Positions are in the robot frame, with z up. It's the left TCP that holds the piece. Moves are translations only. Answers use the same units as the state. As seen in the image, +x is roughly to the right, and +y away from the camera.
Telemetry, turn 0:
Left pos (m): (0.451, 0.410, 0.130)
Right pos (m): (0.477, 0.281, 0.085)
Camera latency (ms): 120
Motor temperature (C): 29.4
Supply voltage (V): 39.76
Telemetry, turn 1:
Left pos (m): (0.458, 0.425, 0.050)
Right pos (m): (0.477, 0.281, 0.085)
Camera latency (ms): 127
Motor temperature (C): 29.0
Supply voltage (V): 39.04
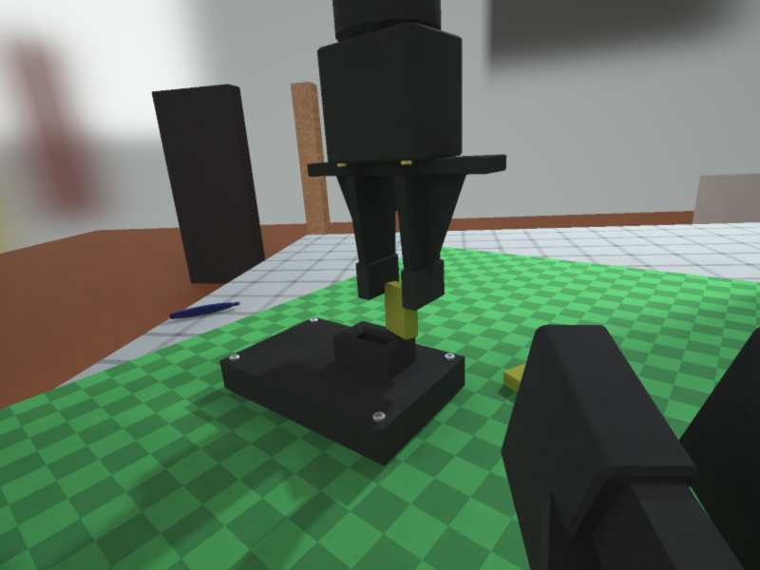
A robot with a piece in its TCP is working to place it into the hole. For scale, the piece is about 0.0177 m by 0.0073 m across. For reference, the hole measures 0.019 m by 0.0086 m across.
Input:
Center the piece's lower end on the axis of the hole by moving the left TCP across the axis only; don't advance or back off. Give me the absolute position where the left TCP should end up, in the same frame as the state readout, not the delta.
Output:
(0.444, 0.426, 0.050)

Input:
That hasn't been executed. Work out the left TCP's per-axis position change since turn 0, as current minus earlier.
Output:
(0.007, 0.015, -0.080)
